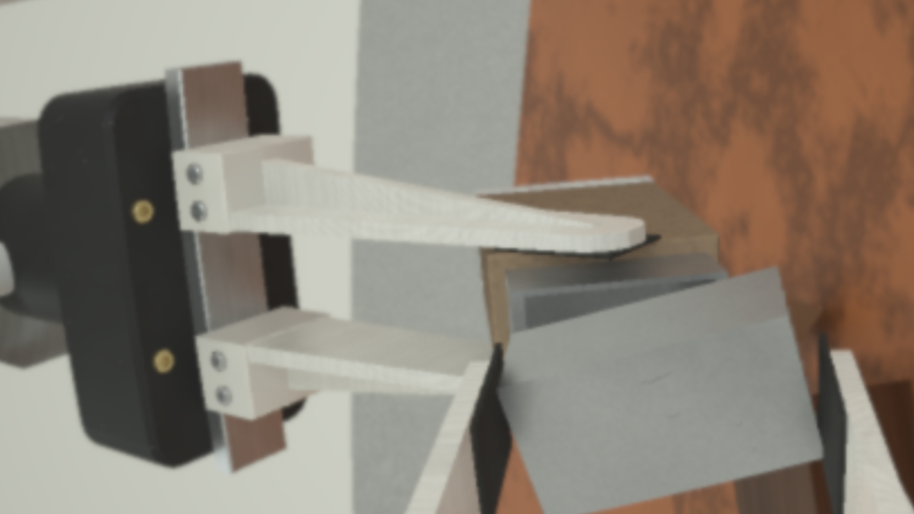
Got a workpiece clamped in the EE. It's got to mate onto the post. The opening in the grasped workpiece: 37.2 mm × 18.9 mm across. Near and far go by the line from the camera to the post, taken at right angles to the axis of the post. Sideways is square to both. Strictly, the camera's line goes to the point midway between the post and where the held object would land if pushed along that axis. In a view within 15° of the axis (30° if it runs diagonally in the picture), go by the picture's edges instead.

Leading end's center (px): (663, 366)
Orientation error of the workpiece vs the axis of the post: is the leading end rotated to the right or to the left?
Right
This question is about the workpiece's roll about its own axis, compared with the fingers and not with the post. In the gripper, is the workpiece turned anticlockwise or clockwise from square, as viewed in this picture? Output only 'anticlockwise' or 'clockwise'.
anticlockwise
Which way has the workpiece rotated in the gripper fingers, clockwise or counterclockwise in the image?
Counterclockwise
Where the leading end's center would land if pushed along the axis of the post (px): (644, 337)
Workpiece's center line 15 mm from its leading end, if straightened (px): (683, 397)
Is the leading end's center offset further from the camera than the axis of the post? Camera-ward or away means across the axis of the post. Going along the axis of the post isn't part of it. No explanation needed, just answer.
Yes
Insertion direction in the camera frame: [-0.20, -0.18, 0.96]
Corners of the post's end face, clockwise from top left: (510, 291), (727, 271), (731, 372), (519, 394)
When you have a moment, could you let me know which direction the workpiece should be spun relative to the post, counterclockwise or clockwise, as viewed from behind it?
Clockwise
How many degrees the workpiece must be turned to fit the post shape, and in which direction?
14° clockwise
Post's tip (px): (623, 333)
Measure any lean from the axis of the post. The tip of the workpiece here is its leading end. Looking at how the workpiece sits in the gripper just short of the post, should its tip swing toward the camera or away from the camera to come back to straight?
Its tip should swing 3° away from the camera.
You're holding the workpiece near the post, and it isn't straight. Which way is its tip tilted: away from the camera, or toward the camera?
toward
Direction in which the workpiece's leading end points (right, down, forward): [0.00, -0.34, 0.94]
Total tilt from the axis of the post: 15 deg
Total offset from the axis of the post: 3.7 mm
